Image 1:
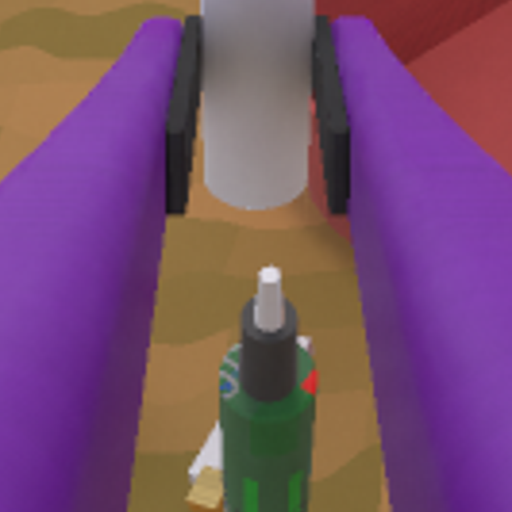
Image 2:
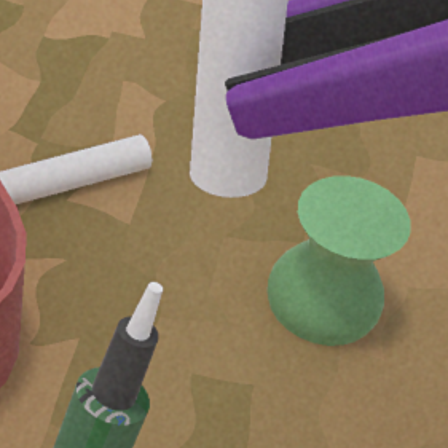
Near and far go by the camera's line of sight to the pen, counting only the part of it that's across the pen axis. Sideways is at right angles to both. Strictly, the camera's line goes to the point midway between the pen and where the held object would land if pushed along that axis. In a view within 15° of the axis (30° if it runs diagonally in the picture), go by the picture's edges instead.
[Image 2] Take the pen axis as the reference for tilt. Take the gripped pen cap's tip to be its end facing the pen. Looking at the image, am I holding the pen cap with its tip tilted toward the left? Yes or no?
No

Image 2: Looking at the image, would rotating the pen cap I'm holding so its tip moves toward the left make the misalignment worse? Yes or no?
No

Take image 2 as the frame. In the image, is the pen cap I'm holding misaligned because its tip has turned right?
Yes

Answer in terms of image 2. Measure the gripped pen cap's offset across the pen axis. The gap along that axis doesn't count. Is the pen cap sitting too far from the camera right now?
No

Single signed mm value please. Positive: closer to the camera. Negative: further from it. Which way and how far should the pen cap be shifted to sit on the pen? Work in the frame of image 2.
-1.1

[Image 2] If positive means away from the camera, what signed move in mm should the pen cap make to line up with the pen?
+1.1 mm

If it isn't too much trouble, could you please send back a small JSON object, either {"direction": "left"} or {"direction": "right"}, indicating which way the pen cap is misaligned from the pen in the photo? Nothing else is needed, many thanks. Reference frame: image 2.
{"direction": "right"}

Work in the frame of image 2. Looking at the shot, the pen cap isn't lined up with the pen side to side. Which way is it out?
Right

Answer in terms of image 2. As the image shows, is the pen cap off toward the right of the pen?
Yes
